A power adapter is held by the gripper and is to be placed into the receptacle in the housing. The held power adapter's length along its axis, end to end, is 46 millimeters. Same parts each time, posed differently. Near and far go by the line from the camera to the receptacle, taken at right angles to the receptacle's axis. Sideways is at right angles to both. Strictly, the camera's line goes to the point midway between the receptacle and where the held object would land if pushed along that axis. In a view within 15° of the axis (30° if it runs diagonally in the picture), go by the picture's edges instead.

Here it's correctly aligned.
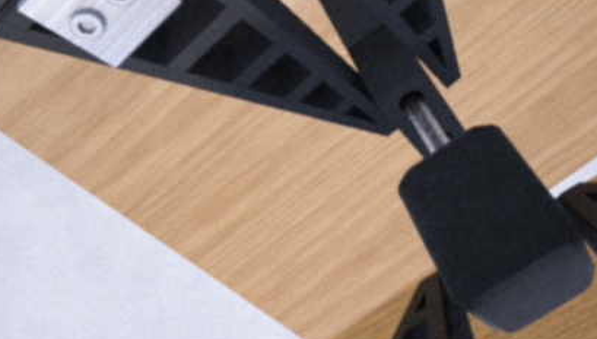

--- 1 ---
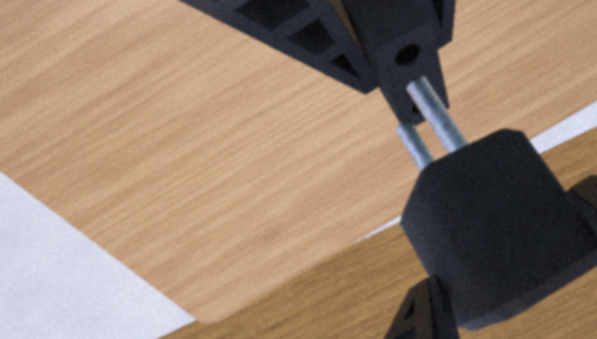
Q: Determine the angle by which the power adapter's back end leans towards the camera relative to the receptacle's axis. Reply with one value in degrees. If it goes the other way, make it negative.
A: -13

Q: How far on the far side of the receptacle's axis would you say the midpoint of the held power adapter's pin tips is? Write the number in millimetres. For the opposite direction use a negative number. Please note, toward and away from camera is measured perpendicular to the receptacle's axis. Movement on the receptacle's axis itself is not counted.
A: 0.2

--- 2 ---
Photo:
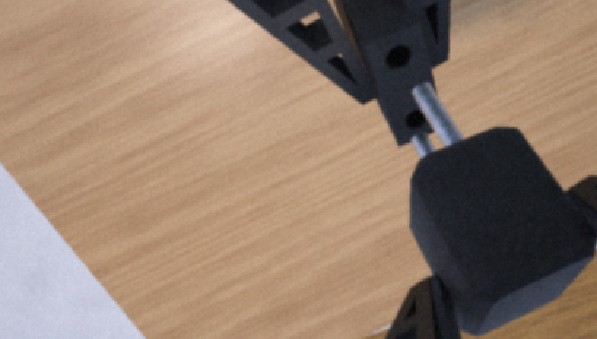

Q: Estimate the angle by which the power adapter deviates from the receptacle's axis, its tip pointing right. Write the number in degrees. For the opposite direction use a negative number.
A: 0

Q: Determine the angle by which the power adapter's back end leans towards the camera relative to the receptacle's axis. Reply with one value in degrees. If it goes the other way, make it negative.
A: -16

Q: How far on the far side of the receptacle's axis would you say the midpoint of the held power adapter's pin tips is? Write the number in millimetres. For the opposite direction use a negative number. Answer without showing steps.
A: 3.9

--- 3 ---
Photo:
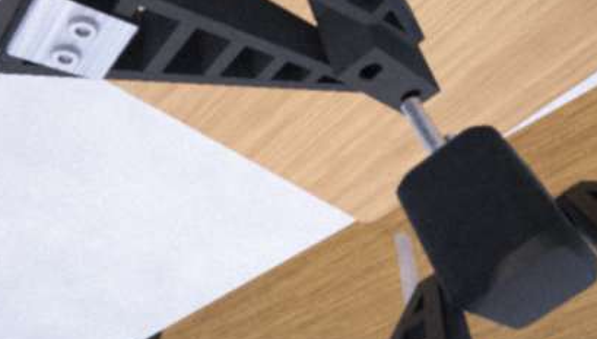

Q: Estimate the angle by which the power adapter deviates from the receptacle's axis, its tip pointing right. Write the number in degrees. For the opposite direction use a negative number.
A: -6

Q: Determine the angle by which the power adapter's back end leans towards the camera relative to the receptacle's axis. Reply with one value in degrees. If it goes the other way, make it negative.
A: 10

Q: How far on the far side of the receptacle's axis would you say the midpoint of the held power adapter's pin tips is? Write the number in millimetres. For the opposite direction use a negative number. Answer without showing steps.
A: -2.6

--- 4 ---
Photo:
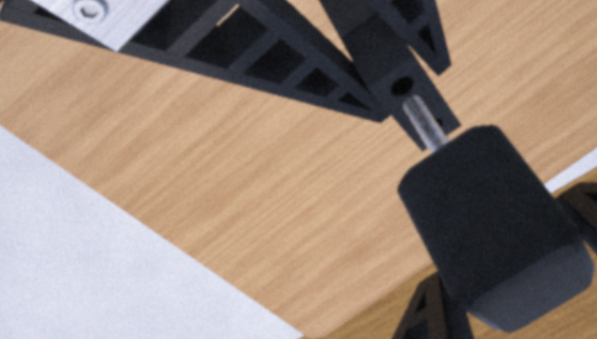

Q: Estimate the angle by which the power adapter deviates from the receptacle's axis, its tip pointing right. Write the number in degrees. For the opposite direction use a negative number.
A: 0

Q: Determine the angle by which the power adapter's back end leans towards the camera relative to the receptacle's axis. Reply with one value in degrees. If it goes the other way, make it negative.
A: 0

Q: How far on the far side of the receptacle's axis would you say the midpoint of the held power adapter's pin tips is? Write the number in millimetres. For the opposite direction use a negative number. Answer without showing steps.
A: -0.5
